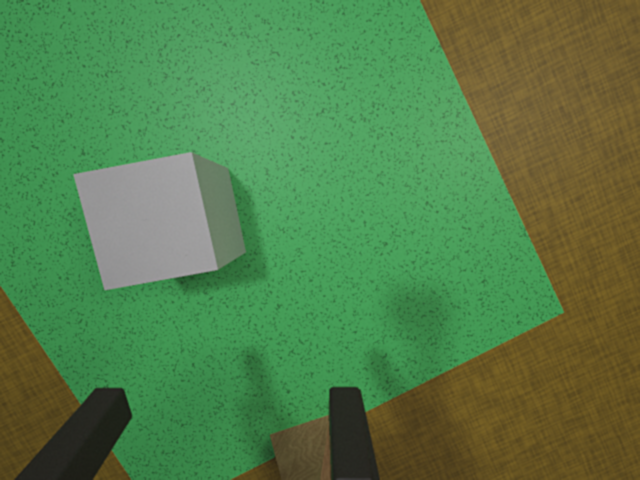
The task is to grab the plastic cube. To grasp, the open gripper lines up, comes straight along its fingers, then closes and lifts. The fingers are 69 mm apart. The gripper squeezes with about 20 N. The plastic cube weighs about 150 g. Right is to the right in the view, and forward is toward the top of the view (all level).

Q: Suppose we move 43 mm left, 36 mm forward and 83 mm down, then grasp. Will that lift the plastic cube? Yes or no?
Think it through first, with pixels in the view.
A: Open fingertips: (140, 258) and (254, 257)
Their height above the table: 12 mm
Way in: clear.
The fingers overlap it by 43 mm from their tips.
Width at the pads: 55 mm
Once gripped, the pads press on it about 5° from head-on.
Weight: about 150 g
Center of mass: (175, 220)
The pads can hold that.
Answer: Yes
